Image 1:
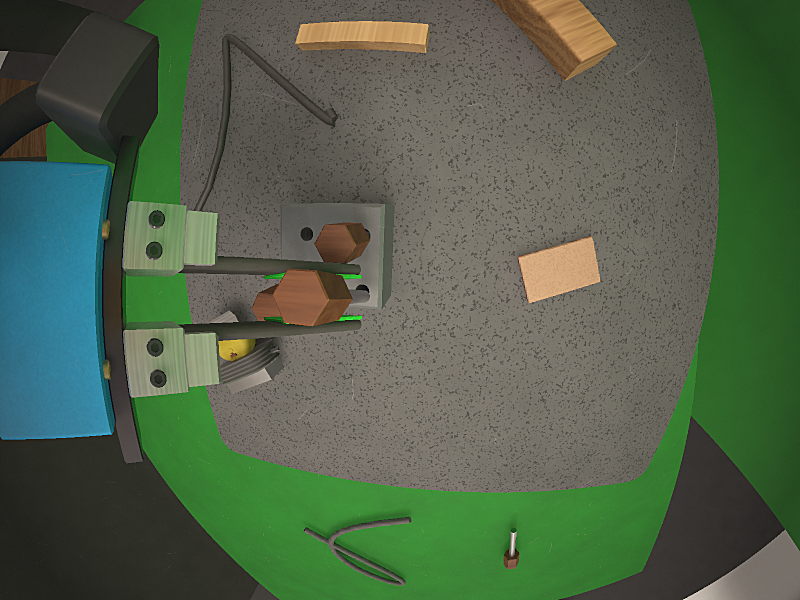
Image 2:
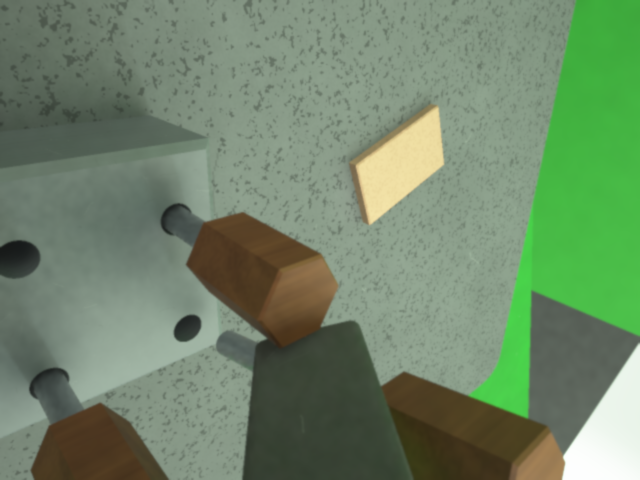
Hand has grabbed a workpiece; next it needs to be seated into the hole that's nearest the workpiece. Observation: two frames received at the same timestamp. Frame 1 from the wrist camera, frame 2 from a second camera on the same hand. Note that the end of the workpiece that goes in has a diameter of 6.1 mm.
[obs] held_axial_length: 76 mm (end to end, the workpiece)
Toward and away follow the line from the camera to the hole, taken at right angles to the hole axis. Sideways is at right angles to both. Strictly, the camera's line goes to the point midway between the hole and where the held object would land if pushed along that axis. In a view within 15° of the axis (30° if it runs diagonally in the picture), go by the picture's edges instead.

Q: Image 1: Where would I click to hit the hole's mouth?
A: [362, 291]
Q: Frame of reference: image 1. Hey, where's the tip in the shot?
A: [363, 296]
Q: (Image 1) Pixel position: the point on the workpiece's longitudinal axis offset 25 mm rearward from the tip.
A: [350, 296]
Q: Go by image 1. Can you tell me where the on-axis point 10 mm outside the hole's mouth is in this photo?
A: [357, 296]
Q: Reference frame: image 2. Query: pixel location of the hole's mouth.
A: [187, 328]
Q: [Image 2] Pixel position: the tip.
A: [227, 343]
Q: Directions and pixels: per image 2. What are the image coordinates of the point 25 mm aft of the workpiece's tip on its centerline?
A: [290, 374]
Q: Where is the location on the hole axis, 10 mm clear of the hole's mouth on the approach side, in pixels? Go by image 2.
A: [208, 347]
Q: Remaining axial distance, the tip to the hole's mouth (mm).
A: 12.3 mm
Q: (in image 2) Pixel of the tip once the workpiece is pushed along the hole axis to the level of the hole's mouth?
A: [201, 320]
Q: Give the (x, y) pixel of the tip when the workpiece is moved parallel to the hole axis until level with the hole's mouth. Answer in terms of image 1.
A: [369, 290]
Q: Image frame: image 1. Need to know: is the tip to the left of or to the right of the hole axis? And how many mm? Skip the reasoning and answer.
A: 4.0 mm right
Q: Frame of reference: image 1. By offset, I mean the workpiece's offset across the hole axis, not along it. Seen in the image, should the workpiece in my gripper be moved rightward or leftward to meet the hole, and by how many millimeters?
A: Leftward, 4.0 mm
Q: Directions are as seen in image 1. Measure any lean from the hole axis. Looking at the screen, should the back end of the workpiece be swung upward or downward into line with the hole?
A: downward
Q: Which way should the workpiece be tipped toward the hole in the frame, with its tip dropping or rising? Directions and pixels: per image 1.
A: rising
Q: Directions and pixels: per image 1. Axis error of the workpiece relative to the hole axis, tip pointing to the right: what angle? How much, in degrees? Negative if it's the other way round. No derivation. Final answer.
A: -1
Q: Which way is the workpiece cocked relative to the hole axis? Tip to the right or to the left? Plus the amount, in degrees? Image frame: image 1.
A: 1° left
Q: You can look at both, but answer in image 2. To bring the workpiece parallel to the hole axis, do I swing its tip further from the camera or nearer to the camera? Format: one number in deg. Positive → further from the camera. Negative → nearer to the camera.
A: -12
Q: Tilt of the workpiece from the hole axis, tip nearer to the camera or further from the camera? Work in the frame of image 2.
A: further
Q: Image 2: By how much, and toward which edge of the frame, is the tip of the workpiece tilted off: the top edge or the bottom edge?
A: 8° toward the bottom edge
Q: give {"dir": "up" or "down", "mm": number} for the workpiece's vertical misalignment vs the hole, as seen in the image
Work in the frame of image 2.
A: {"dir": "up", "mm": 3.7}
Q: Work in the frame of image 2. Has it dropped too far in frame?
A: No
